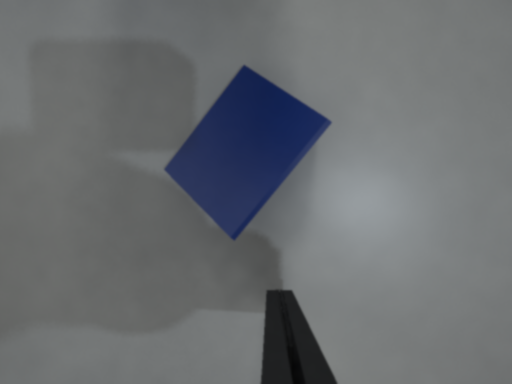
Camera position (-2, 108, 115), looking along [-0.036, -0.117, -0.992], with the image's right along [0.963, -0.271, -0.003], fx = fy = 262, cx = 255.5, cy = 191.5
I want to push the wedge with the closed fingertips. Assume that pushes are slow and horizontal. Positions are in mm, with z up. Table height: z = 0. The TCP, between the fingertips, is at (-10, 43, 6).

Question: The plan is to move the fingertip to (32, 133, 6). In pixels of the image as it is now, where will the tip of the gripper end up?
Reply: (322, 77)

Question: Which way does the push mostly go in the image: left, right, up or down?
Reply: up

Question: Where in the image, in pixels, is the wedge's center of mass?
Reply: (250, 156)

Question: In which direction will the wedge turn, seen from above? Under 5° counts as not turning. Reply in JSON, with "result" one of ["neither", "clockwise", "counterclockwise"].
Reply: {"result": "counterclockwise"}

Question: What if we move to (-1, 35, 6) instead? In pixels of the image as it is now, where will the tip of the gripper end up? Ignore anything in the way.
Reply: (302, 317)
